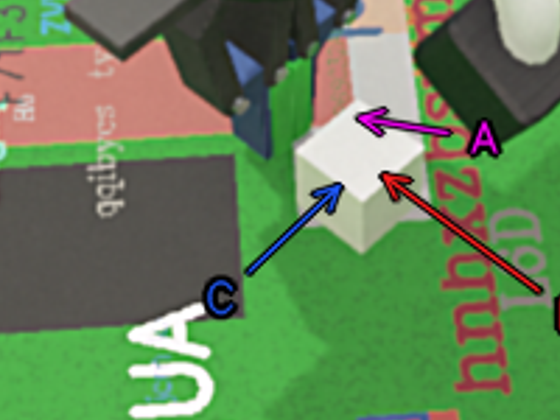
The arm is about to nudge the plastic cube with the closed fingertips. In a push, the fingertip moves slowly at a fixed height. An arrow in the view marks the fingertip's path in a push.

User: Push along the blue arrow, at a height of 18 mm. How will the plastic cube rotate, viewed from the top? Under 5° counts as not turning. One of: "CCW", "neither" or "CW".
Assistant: neither
